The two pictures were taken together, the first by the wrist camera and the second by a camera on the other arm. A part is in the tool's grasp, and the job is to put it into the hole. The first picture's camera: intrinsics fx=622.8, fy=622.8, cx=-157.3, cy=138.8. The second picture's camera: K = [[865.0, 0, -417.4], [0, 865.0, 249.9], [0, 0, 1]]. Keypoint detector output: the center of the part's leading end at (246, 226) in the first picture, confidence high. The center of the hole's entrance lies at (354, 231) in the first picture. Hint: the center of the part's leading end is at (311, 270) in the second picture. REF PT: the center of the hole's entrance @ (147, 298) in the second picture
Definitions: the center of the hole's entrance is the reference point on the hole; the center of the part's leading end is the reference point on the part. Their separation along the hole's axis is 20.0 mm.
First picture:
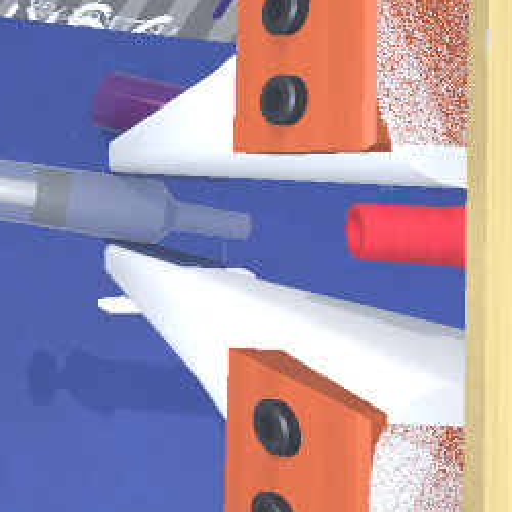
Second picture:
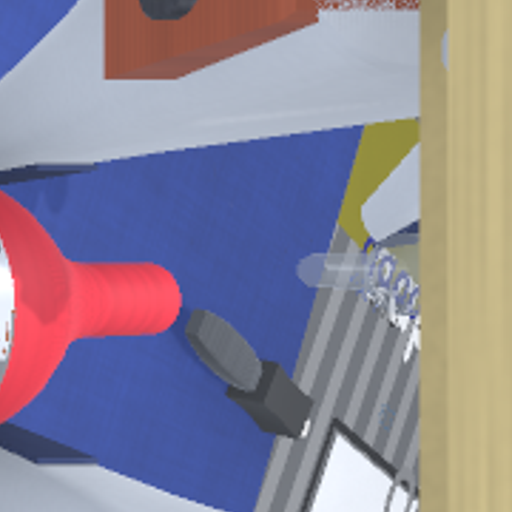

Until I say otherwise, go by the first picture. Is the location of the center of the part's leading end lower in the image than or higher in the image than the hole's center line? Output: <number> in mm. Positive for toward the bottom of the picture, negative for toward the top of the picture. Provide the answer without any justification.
0.3
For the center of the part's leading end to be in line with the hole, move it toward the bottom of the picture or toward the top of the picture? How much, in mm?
up, 0.3 mm
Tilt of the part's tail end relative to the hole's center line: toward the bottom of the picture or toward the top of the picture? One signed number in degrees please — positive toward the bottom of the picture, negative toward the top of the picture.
-6
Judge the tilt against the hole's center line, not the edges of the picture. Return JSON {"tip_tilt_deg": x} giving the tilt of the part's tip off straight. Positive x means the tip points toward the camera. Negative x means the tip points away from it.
{"tip_tilt_deg": -10}
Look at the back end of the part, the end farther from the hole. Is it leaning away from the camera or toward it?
Toward it
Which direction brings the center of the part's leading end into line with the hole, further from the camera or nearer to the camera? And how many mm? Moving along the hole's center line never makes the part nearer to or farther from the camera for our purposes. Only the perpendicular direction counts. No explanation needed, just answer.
further, 11.0 mm
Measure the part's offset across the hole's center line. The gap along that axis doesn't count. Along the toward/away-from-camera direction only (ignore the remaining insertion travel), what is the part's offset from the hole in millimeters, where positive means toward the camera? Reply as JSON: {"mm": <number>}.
{"mm": 11.0}
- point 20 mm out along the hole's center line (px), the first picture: (235, 224)
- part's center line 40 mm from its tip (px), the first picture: (30, 193)
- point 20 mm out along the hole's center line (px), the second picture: (241, 296)
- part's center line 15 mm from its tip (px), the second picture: (400, 273)
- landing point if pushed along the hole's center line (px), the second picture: (214, 271)
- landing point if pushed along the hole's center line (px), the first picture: (377, 234)
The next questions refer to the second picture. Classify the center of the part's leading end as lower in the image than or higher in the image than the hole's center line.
higher
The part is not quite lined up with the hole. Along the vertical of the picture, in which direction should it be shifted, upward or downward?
Downward
